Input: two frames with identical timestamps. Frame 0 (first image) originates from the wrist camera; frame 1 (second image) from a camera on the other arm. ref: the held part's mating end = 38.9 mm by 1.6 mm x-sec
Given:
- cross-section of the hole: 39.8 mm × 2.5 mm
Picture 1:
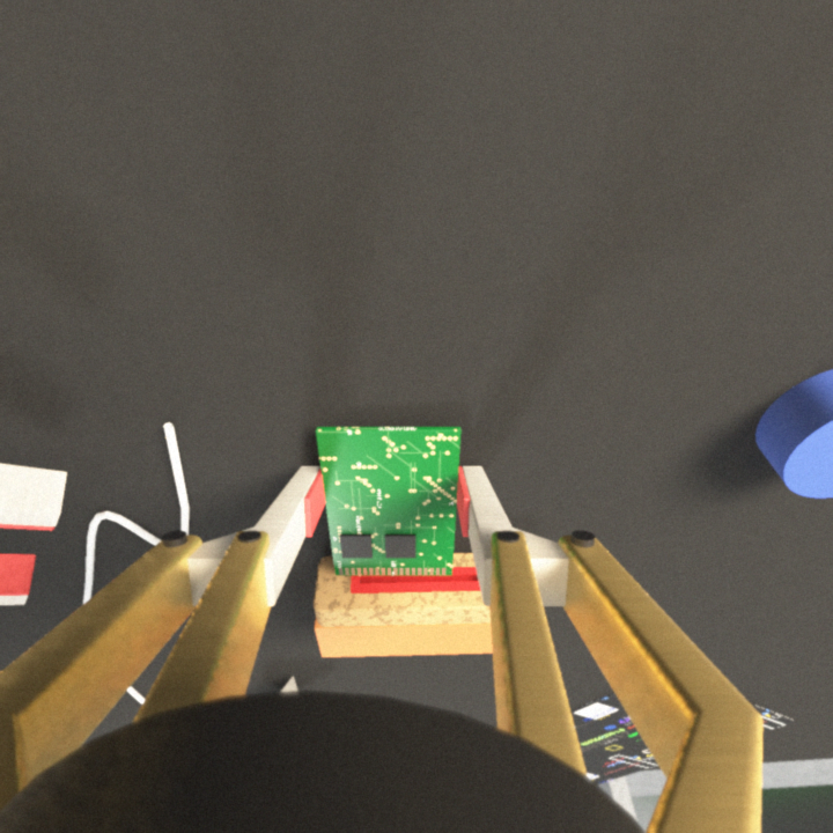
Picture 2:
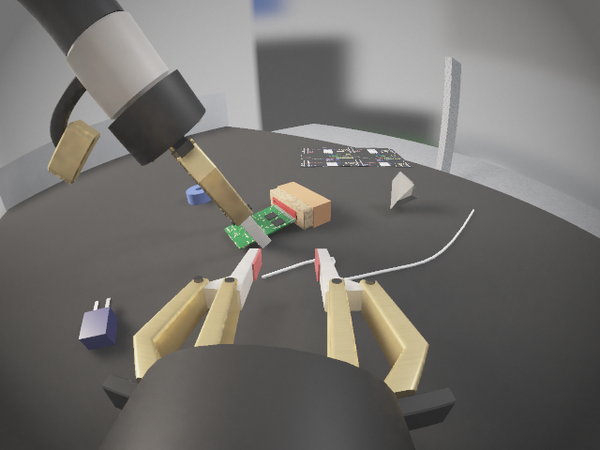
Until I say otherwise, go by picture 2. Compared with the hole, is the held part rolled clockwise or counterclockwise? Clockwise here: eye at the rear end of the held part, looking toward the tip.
Clockwise

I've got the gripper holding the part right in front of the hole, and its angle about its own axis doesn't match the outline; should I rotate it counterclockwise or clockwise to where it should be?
Rotate it 2° counterclockwise.

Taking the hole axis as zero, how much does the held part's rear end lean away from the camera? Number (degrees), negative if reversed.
+4

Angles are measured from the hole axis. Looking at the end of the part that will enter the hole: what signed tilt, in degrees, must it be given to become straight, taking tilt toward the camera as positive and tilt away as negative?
-4°

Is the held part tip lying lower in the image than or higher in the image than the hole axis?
Lower

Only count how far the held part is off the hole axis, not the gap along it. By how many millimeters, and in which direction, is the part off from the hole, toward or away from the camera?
7.0 mm toward the camera

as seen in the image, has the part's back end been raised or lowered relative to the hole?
it's been lowered.

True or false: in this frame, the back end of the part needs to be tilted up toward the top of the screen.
True

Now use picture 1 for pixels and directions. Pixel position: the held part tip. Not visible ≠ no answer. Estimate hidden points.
(394, 574)

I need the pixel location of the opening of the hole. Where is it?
(419, 578)

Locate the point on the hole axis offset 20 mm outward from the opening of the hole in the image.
(419, 544)

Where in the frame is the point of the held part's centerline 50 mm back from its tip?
(389, 457)

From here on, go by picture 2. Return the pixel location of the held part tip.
(285, 211)

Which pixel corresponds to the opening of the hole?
(283, 207)

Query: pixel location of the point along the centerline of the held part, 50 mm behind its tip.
(241, 233)

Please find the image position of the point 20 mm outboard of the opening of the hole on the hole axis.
(266, 213)

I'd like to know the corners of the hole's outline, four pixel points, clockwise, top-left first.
(273, 200), (294, 213), (294, 216), (274, 202)

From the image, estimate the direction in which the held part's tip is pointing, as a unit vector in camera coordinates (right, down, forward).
[0.81, -0.43, 0.40]

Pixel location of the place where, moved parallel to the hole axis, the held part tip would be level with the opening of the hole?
(287, 210)

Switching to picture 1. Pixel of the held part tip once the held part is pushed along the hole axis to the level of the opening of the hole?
(394, 578)
